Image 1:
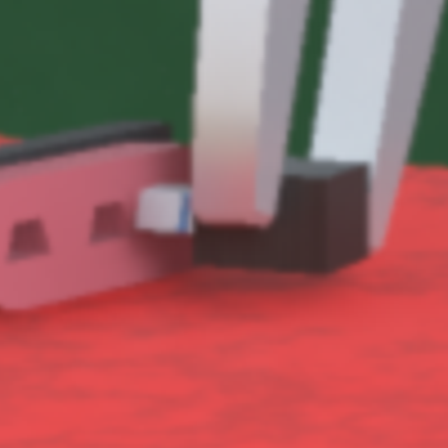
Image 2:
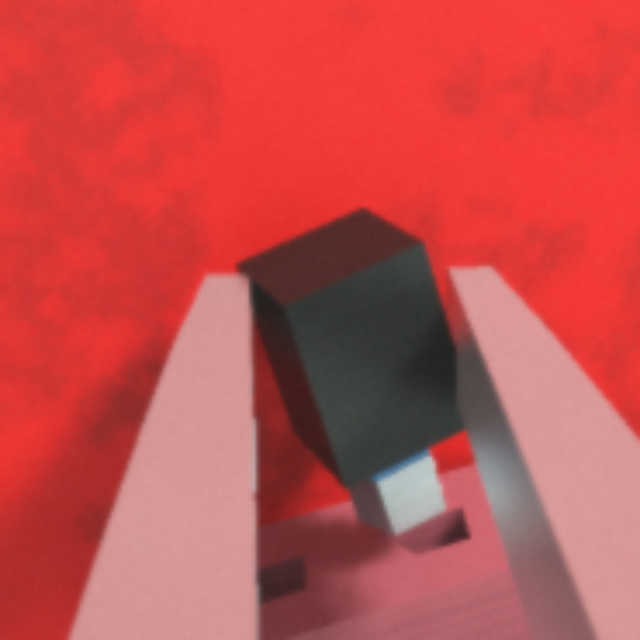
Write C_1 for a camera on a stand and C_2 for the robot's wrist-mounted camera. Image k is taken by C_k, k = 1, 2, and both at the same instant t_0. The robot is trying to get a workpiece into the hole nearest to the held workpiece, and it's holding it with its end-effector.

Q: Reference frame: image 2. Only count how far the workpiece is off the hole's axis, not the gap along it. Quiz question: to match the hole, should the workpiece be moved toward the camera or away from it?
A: Away from it
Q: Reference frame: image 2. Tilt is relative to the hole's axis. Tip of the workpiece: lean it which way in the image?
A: Left
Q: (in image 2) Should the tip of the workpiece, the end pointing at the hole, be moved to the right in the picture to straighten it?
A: No
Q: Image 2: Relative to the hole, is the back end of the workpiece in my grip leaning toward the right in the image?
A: No
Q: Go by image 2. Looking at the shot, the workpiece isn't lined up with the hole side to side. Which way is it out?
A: Left
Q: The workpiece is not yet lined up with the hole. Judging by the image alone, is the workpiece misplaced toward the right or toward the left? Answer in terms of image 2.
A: Toward the left
